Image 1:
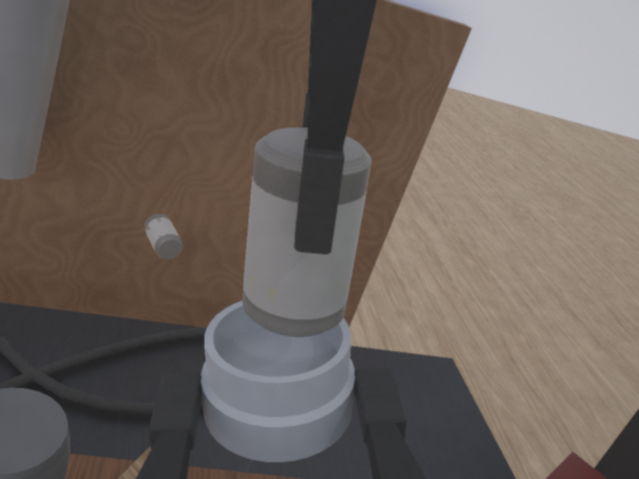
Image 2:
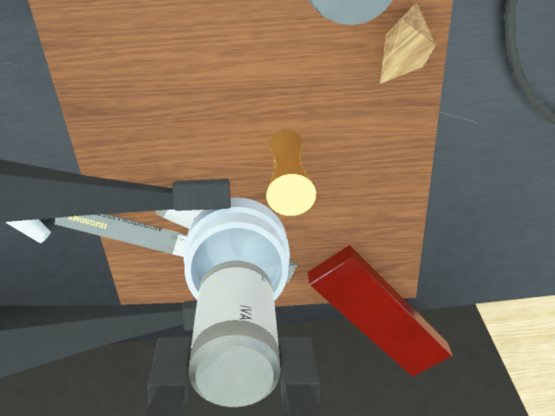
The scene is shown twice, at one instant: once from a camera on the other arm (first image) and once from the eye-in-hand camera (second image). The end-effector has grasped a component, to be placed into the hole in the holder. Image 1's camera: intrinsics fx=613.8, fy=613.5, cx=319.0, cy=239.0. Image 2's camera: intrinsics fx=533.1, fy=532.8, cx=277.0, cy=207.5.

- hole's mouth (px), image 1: (278, 334)
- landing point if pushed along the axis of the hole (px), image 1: (292, 334)
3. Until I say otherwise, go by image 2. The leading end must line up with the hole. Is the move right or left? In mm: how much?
right, 0.2 mm
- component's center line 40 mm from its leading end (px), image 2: (234, 372)
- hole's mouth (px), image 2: (236, 270)
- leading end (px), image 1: (293, 311)
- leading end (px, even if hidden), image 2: (236, 289)
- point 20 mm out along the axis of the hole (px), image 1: (277, 262)
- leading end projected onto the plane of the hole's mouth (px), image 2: (236, 279)
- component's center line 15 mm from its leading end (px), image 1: (300, 256)
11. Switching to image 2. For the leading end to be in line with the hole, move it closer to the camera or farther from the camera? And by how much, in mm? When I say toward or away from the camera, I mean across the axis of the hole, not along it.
closer, 3.5 mm
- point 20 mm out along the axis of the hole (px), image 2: (236, 298)
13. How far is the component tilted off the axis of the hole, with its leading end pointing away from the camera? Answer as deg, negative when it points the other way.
-6
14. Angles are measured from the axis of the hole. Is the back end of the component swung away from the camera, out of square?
Yes
